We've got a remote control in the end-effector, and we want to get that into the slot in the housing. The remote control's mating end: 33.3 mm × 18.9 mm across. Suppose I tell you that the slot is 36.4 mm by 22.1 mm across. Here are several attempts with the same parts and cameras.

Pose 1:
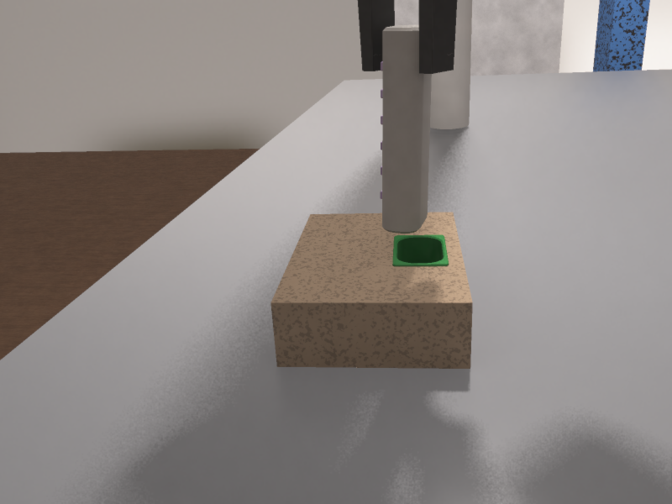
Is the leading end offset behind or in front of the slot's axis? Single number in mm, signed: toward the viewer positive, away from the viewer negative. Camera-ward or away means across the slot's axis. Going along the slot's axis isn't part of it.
-11

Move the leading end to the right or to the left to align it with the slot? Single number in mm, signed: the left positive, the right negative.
-7

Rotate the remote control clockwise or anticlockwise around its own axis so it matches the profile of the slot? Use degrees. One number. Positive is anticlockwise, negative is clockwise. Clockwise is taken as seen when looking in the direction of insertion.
12.1
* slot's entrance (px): (419, 248)

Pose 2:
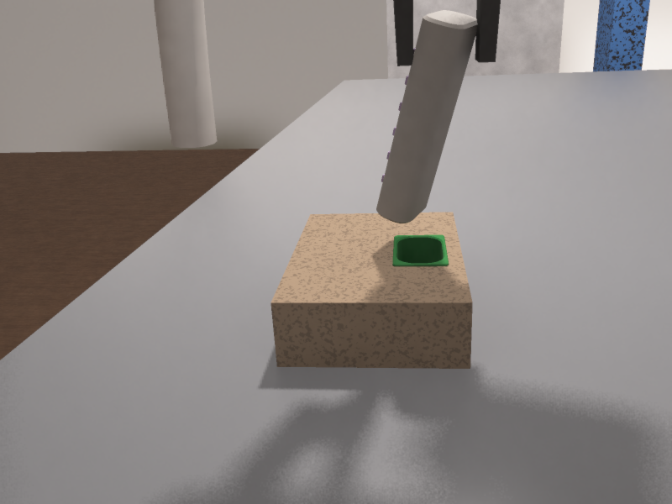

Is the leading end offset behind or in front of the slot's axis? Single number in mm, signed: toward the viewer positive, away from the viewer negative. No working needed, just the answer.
-12

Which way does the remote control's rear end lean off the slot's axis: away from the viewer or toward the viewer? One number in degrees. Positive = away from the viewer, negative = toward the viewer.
-8.8

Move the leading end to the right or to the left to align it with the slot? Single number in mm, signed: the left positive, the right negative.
-9

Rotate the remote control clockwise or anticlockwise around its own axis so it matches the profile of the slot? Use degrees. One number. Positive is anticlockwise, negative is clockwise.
21.4
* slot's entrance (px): (419, 248)

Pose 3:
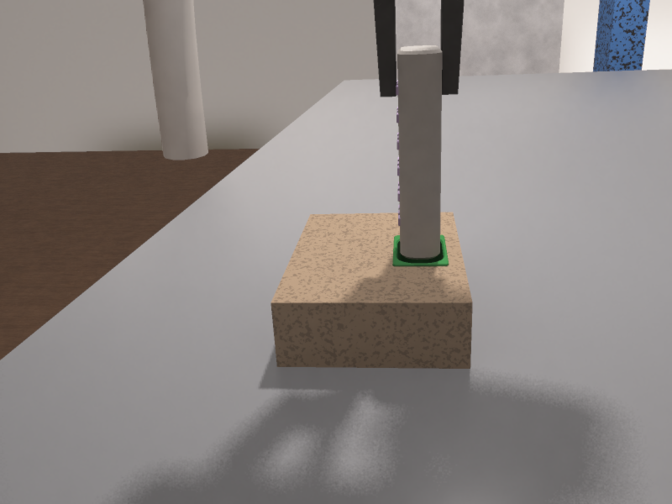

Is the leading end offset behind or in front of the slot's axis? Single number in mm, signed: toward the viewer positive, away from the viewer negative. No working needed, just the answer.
0

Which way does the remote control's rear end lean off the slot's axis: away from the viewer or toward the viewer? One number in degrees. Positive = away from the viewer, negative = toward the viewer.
0.0

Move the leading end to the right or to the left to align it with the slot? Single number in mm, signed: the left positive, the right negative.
0

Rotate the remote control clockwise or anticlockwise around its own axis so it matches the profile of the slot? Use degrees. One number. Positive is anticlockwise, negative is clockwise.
0.0
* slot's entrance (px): (419, 248)

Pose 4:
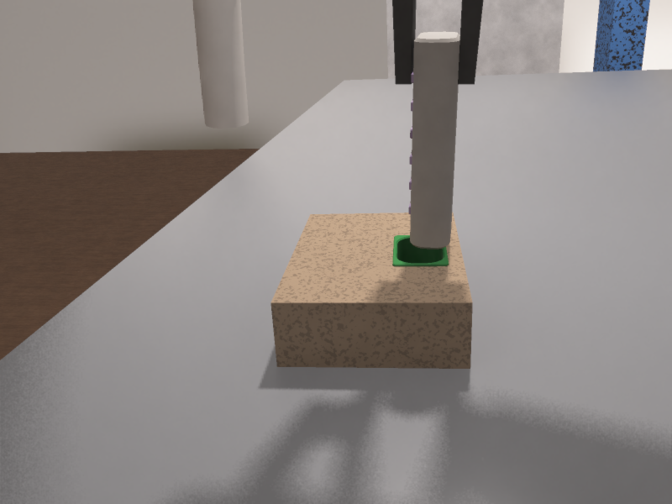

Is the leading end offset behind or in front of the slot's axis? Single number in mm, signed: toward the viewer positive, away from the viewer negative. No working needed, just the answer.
-1

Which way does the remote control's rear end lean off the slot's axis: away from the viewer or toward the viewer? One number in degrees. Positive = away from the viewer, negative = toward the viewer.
-2.5

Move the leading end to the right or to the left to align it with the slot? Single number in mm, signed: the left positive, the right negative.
5

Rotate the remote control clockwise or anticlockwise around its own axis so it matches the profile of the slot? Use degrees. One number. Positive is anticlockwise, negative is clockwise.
5.5
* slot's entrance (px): (419, 248)

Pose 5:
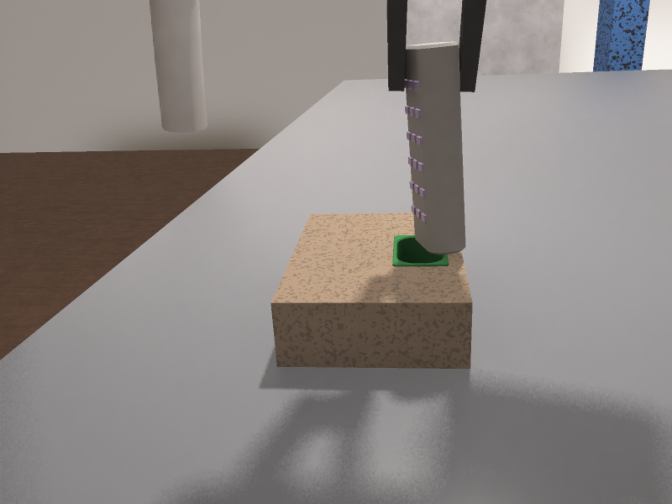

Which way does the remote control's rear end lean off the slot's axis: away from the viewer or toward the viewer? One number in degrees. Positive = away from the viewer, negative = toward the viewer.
2.3

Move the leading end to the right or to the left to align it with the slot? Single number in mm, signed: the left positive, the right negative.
10

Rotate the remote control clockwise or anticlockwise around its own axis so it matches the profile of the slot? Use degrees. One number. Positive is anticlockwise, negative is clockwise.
-16.0
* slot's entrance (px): (419, 248)

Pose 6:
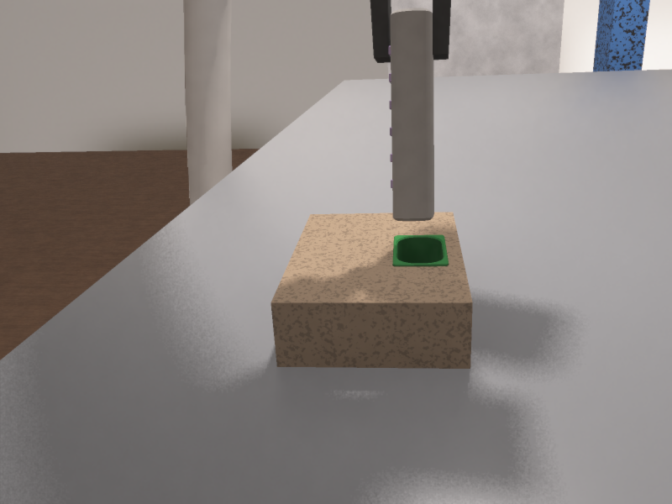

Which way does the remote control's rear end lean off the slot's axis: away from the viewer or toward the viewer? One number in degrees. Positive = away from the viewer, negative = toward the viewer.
13.3

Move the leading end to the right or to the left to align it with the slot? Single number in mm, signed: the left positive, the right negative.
-3

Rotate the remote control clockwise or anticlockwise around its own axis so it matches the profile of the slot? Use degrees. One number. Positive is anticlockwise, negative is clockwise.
3.5
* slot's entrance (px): (419, 248)

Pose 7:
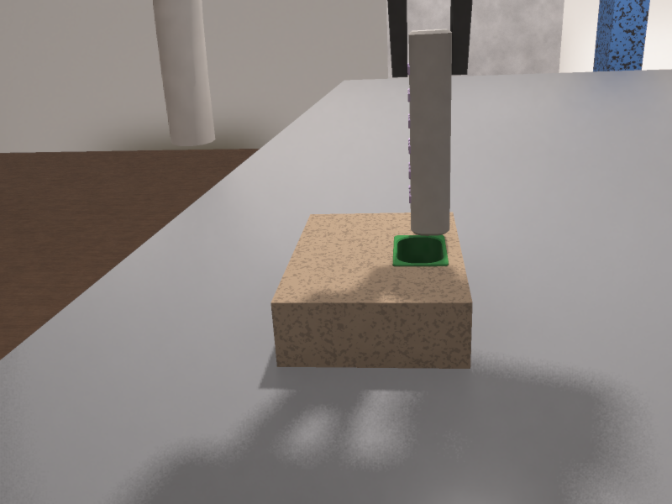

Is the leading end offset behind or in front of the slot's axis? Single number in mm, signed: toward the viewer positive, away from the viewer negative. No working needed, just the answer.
-13

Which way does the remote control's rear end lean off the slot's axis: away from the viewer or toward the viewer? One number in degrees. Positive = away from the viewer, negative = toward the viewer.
1.8

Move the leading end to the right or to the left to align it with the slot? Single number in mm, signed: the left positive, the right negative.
5

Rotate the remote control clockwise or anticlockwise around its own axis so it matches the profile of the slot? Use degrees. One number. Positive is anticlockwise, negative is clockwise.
0.0
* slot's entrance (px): (419, 248)
